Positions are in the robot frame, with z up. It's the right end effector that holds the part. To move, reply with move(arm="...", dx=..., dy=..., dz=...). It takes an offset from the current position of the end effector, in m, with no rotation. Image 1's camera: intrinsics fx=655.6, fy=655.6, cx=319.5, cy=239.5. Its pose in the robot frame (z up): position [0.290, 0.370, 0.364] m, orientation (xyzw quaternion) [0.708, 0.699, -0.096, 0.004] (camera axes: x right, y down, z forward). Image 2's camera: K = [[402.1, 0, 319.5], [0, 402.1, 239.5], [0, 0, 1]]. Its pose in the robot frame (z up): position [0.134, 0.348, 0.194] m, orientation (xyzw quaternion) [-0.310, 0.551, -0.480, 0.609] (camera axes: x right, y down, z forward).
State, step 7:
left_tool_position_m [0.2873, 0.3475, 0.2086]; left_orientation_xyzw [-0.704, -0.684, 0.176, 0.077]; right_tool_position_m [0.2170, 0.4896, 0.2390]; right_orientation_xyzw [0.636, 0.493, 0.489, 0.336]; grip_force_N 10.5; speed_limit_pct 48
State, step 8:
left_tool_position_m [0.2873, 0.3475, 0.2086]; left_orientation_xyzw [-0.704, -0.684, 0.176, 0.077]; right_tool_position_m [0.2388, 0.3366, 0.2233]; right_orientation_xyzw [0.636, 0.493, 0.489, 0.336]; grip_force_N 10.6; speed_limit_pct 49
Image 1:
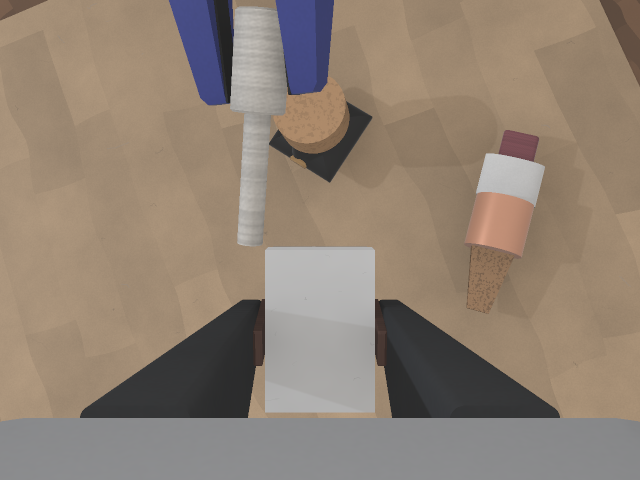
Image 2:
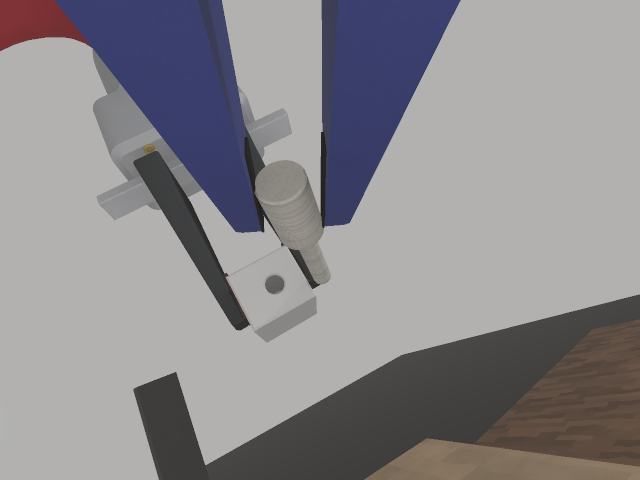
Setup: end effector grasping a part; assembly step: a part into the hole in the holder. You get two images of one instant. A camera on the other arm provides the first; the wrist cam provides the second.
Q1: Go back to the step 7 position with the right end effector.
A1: move(arm="right", dx=-0.0218, dy=0.1530, dz=0.0157)
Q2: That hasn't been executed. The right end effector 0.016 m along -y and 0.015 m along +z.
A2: move(arm="right", dx=0.0000, dy=-0.0160, dz=0.0150)
